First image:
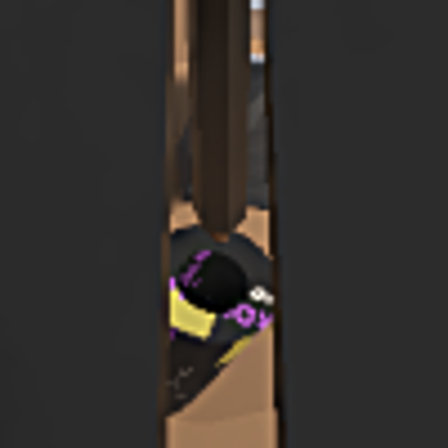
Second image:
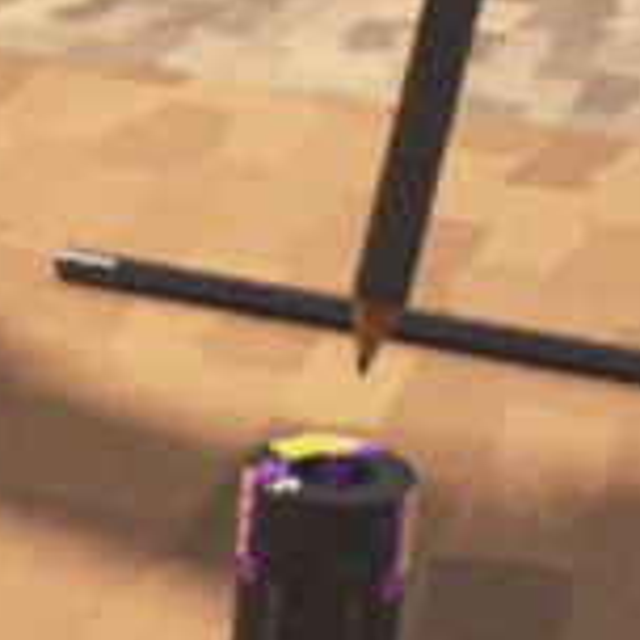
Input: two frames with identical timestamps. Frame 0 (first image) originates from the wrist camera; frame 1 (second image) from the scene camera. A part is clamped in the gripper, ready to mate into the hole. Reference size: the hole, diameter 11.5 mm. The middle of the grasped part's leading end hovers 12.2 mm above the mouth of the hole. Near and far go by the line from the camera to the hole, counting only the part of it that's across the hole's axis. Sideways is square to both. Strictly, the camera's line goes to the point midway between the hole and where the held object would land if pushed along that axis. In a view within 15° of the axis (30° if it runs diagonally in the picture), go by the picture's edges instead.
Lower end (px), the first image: [220, 242]
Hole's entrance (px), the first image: [212, 282]
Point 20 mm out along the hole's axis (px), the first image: [253, 230]
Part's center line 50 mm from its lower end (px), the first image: [218, 71]
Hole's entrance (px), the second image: [331, 469]
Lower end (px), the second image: [360, 377]
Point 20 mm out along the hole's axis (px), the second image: [346, 321]
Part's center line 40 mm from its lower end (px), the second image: [435, 71]
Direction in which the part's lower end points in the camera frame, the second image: [-0.24, 0.97, -0.01]
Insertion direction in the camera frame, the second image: [-0.09, 0.96, 0.25]
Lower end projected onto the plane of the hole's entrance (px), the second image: [351, 466]
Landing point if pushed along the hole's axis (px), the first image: [196, 273]
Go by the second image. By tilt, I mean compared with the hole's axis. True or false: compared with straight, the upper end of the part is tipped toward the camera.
False
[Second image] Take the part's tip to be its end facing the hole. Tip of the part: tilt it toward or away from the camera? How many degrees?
Away, 15°
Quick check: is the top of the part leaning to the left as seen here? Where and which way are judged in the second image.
No.
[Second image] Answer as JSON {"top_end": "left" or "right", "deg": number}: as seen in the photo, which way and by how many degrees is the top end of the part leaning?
{"top_end": "right", "deg": 8}
